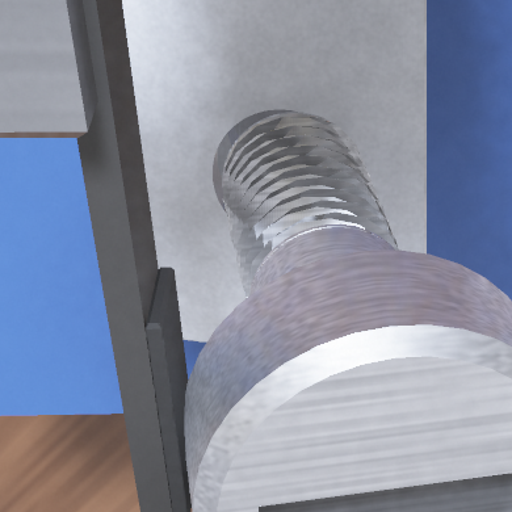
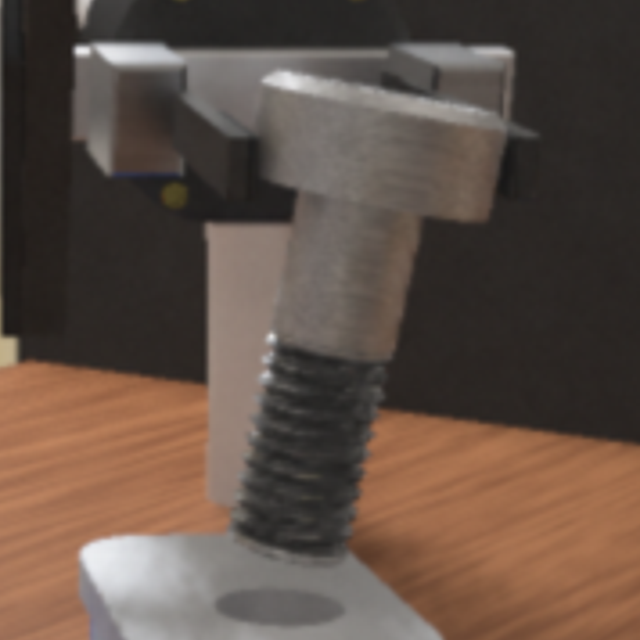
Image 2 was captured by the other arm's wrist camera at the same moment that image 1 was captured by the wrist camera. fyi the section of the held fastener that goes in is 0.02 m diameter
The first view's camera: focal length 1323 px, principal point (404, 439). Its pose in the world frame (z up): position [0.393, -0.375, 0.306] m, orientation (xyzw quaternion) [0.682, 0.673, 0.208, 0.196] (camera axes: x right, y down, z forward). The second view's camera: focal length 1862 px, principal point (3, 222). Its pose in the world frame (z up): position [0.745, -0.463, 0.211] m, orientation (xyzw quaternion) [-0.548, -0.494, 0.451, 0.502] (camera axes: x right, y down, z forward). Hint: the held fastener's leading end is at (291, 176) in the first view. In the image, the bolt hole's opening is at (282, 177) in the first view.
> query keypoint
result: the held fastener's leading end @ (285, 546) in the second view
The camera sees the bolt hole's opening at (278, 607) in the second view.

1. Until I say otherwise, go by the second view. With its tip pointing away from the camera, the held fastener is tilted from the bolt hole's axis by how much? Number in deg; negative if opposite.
1
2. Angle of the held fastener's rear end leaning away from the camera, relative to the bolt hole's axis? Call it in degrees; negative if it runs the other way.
-1
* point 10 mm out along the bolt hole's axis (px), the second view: (279, 544)
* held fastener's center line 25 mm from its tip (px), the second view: (319, 394)
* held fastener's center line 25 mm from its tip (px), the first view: (319, 263)
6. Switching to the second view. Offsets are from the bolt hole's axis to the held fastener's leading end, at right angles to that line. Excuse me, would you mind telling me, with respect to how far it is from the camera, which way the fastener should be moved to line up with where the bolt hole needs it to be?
Nearer the camera
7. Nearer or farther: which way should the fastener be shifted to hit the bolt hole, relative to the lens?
Nearer
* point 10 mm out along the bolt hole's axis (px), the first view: (278, 205)
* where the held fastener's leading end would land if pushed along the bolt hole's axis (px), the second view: (285, 599)
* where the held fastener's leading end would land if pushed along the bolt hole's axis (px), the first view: (294, 153)
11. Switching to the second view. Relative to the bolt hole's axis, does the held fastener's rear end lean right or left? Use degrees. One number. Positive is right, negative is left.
11
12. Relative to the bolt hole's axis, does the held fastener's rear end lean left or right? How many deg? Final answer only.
11 deg right
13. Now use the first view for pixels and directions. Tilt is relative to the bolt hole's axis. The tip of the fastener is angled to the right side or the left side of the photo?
It is angled to the left side.
